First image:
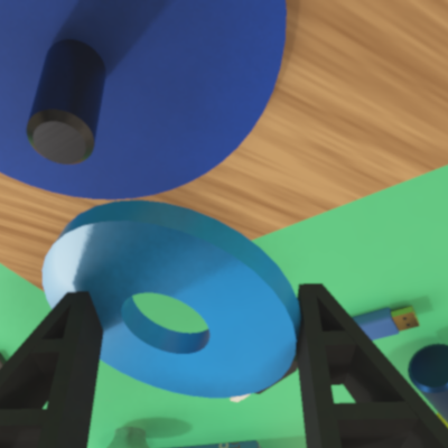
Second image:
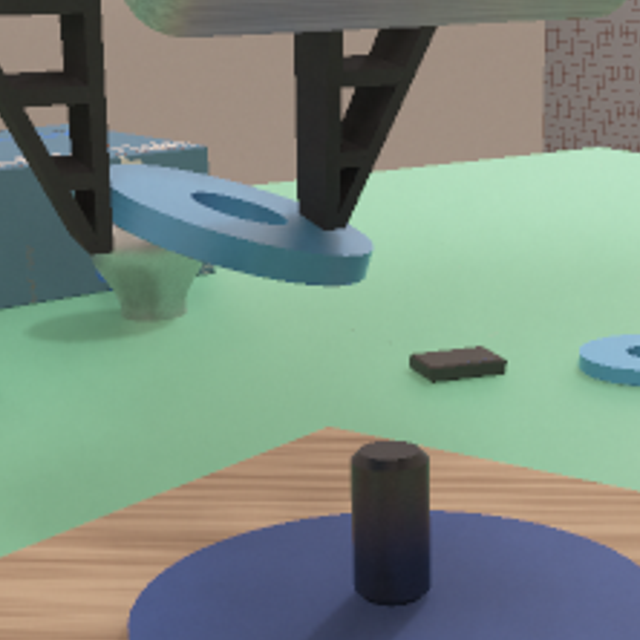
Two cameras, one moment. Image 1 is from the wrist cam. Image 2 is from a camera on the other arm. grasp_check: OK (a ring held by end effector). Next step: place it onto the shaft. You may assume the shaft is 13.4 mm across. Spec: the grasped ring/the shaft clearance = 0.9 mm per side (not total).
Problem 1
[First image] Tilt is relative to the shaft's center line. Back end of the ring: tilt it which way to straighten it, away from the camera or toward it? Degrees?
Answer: Away from the camera, 3°
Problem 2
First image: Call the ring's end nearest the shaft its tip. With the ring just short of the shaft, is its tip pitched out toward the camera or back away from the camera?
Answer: Back away from the camera
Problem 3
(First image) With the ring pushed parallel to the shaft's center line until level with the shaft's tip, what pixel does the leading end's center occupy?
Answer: [180, 154]
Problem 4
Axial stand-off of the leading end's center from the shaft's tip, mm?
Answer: 36.7 mm
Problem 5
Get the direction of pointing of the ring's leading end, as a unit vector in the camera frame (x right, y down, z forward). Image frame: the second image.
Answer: [-0.28, 0.89, 0.37]
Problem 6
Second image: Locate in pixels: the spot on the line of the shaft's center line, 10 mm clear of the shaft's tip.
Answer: [388, 391]
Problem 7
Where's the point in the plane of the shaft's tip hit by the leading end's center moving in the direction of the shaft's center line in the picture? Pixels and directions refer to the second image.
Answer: [246, 465]
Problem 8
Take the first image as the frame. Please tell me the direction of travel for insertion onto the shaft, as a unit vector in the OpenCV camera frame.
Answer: [0.01, -0.87, 0.50]
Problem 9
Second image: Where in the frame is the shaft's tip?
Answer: [389, 449]
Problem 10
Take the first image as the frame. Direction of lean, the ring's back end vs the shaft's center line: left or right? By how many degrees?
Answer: Left, 17°
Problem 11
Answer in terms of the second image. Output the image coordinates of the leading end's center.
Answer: [232, 238]
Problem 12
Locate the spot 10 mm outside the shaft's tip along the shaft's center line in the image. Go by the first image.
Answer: [51, 179]
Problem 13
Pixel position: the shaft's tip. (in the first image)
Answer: [59, 143]
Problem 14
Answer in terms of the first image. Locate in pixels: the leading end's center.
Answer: [174, 303]
